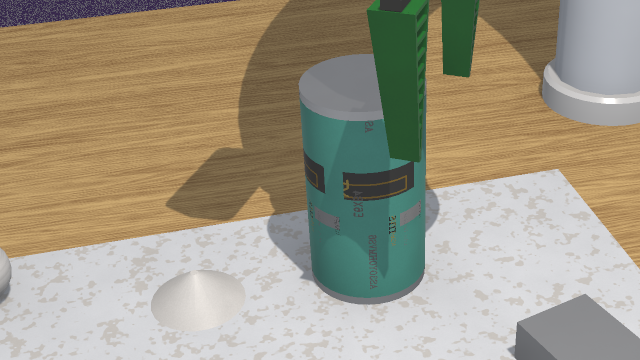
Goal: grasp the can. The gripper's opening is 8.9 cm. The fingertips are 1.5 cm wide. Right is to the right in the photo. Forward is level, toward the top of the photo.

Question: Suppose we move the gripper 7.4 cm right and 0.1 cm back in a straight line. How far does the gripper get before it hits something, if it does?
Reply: All the way
